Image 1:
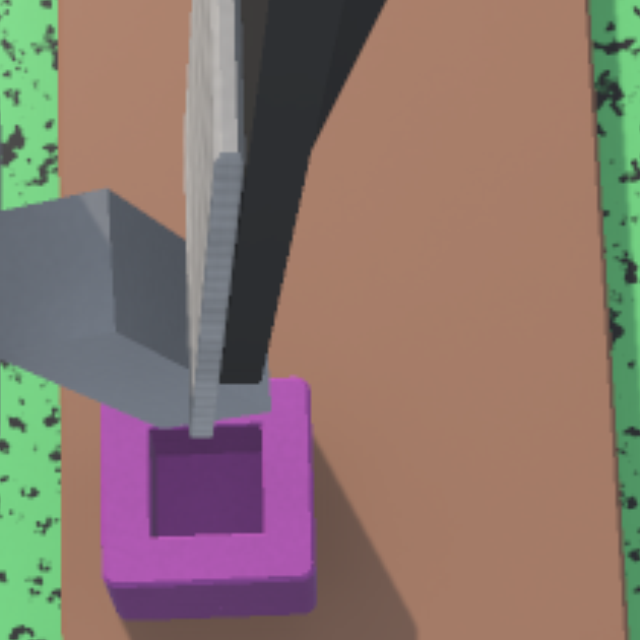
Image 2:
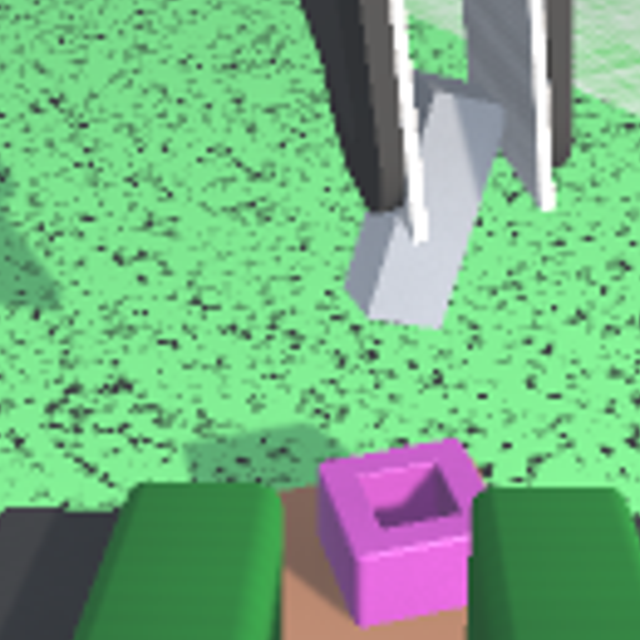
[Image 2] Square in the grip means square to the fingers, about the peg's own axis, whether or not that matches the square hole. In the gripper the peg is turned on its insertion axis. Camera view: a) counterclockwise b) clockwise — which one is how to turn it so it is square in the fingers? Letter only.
b

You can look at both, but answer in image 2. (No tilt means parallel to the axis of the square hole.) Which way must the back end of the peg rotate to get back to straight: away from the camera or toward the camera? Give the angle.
Toward the camera, 14.8°

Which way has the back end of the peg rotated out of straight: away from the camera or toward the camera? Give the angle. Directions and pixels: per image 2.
Away from the camera, 14.8°

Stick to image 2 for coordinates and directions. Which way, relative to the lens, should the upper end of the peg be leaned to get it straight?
Toward the lens

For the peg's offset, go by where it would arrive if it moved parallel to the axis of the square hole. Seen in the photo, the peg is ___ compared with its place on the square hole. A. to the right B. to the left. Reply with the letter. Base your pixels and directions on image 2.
B

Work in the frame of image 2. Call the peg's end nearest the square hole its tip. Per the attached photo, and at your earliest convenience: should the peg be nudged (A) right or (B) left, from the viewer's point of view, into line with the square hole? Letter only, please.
A

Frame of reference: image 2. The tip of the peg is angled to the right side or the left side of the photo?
It is angled to the left side.
